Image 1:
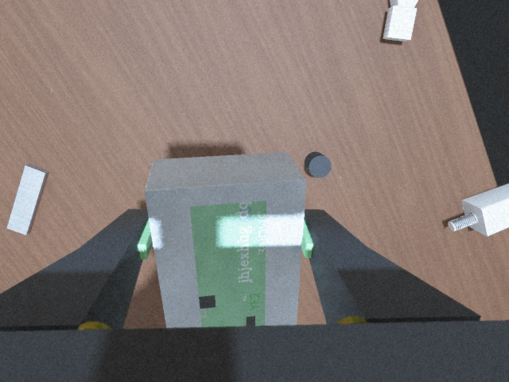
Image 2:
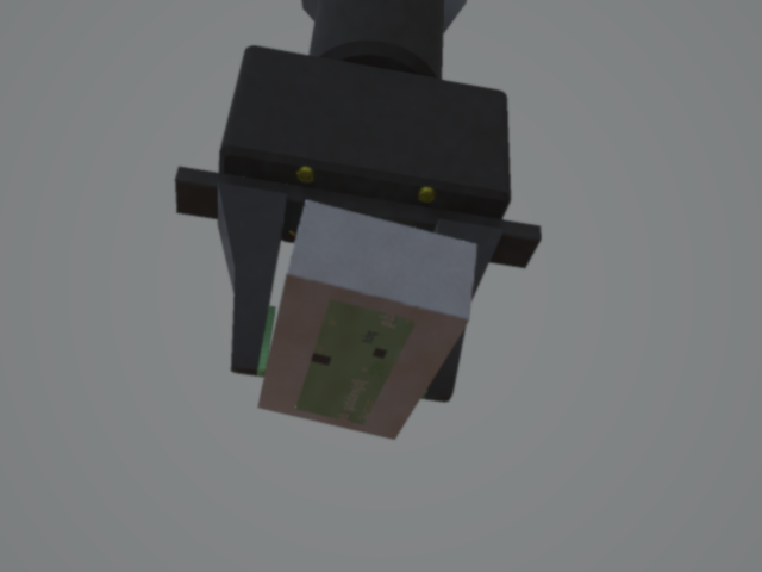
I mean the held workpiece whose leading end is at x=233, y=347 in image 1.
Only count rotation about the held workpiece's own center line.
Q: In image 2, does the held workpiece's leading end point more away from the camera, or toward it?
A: toward
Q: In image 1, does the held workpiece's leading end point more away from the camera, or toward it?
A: away
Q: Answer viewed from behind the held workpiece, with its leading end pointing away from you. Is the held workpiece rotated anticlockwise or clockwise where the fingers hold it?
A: anticlockwise
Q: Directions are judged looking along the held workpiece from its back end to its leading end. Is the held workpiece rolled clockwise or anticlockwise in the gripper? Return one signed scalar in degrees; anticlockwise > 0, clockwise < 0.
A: 5
